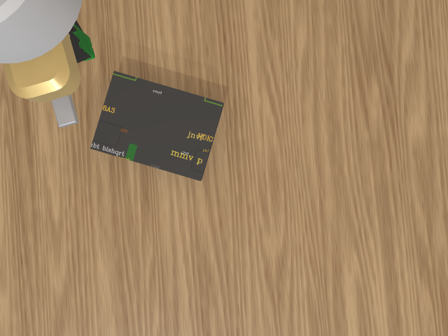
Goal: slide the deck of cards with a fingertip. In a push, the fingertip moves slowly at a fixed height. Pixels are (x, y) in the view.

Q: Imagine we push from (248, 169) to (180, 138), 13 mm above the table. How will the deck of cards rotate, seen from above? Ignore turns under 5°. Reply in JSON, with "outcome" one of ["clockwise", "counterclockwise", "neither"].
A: {"outcome": "neither"}
